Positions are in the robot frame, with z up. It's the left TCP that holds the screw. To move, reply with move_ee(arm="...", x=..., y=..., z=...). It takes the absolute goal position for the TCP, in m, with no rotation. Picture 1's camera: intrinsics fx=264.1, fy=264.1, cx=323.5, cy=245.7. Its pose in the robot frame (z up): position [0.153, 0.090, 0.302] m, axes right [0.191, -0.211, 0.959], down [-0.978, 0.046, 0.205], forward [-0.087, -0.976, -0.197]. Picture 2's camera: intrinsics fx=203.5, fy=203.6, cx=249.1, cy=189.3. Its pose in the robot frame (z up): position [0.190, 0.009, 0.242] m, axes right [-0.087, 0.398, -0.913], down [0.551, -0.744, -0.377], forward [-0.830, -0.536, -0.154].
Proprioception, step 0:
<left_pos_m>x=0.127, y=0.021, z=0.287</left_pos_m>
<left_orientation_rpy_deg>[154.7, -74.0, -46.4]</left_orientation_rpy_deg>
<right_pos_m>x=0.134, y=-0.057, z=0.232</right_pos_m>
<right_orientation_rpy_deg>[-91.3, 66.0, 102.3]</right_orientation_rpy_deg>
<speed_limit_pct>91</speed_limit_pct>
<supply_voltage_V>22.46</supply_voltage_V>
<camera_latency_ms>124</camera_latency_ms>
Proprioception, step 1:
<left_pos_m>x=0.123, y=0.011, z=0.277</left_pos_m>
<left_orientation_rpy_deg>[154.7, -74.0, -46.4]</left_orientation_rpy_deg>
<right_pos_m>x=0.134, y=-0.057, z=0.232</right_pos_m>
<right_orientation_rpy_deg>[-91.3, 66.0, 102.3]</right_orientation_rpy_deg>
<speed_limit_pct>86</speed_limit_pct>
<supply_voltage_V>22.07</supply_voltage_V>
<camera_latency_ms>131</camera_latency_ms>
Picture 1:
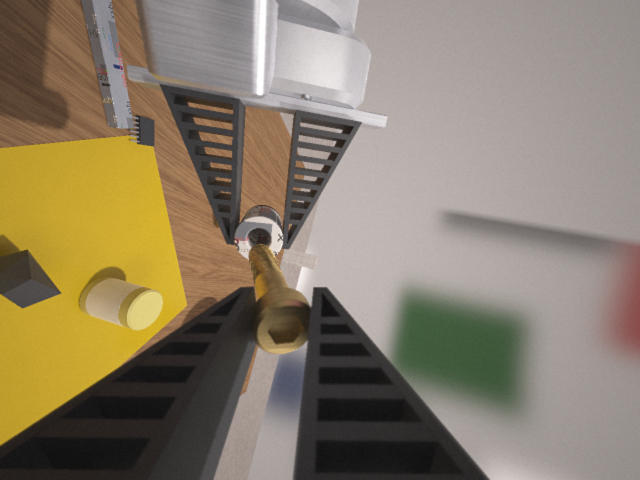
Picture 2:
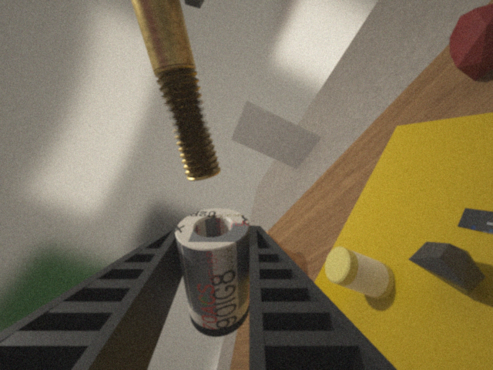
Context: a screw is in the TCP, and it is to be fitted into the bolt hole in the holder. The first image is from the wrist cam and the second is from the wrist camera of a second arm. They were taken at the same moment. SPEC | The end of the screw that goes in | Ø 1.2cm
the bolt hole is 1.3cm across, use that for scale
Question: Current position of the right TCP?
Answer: x=0.134, y=-0.057, z=0.232

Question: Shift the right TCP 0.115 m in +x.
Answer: move_ee(arm="right", x=0.249, y=-0.057, z=0.232)

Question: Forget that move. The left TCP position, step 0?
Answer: x=0.127, y=0.021, z=0.287

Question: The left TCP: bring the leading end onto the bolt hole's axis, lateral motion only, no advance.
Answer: move_ee(arm="left", x=0.125, y=0.012, z=0.275)

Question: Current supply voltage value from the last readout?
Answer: 22.07 V
